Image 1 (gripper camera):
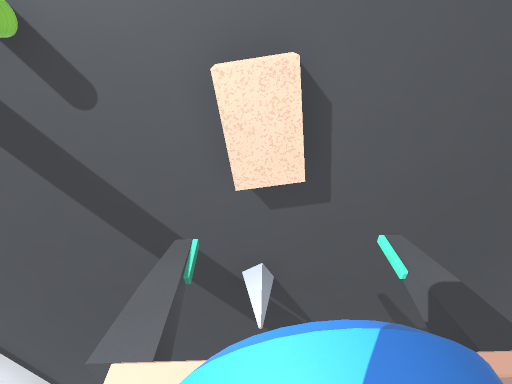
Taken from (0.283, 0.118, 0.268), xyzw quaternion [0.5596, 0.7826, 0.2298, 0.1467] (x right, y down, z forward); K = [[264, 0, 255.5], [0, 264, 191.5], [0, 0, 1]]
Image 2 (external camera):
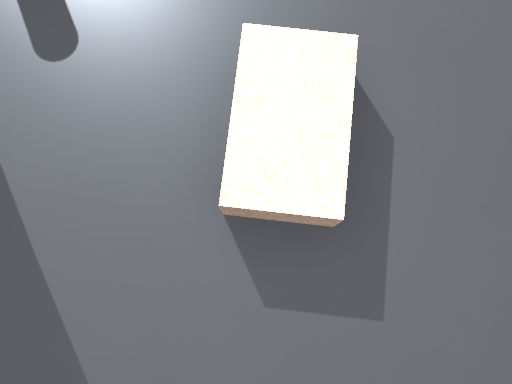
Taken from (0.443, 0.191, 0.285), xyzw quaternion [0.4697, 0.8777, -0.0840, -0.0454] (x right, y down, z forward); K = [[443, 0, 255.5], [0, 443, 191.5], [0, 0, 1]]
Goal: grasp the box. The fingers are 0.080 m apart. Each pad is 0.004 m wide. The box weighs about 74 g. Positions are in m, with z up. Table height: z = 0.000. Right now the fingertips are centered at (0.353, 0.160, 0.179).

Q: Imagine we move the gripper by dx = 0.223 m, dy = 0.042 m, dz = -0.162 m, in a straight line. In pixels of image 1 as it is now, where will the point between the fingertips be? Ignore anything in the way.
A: (238, 282)

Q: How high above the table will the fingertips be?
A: 0.017 m

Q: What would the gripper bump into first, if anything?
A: The solid steel pyramid

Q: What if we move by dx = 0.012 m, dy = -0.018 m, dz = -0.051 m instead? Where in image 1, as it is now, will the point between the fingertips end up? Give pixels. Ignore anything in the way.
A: (243, 192)

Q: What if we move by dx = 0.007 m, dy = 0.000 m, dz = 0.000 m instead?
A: (283, 250)

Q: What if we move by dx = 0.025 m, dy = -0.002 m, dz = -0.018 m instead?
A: (263, 250)

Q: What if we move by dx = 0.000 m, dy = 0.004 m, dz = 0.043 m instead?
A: (319, 336)

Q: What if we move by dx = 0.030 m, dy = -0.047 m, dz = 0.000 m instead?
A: (171, 262)

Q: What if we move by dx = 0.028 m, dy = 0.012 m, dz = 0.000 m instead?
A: (288, 285)

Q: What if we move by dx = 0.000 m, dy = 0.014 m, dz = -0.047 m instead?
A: (299, 193)

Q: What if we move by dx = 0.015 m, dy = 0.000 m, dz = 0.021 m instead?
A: (281, 300)
